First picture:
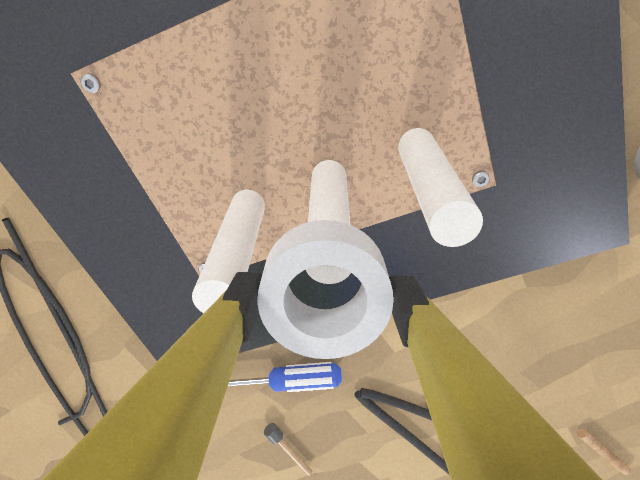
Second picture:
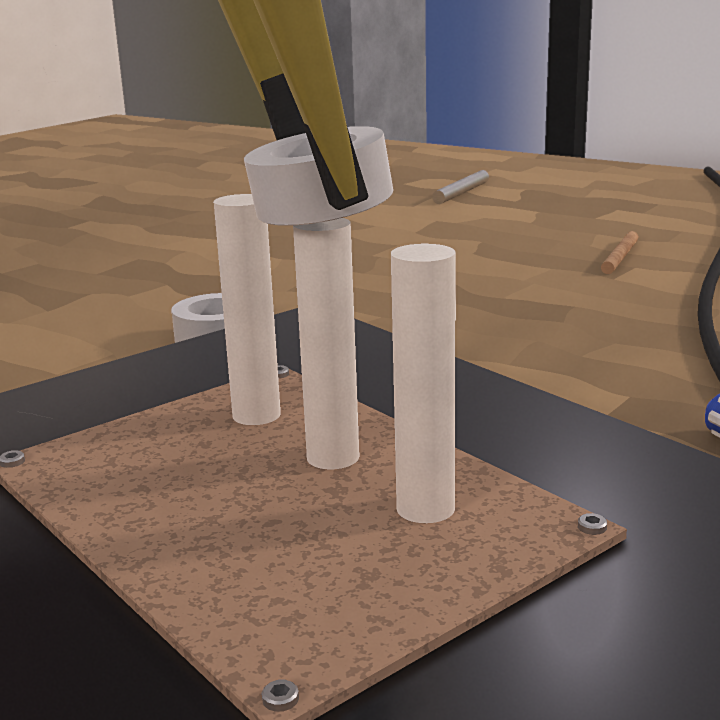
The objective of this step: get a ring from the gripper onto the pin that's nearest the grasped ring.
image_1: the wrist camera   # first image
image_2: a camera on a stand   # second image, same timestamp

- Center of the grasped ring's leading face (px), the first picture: (325, 276)
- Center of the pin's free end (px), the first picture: (329, 263)
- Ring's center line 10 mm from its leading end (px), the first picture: (325, 294)
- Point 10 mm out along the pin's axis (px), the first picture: (329, 285)
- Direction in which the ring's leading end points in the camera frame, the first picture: [0.00, -0.38, 0.92]
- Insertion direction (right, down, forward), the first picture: [0.02, -0.51, 0.86]
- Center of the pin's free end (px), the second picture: (321, 223)
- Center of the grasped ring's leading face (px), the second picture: (325, 203)
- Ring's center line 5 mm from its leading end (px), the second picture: (321, 182)
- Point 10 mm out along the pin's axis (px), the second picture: (319, 182)
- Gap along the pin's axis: 5.1 mm
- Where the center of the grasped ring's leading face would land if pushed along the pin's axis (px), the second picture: (326, 224)
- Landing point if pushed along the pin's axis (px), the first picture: (325, 266)
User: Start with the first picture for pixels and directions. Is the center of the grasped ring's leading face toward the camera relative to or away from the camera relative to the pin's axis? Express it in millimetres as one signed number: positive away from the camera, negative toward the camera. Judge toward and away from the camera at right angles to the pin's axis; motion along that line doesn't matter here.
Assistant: 0.7
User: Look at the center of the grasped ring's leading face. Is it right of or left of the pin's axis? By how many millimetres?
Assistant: Left, 1.1 mm
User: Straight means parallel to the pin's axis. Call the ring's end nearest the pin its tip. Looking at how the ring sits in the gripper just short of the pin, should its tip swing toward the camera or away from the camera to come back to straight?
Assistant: Its tip should swing 8° toward the camera.
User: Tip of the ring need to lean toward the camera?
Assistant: Yes
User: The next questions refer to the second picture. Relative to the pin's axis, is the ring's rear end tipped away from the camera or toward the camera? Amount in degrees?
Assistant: Toward, 1°
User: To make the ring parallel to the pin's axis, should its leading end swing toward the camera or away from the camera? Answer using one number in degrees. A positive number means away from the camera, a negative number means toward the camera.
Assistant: -1
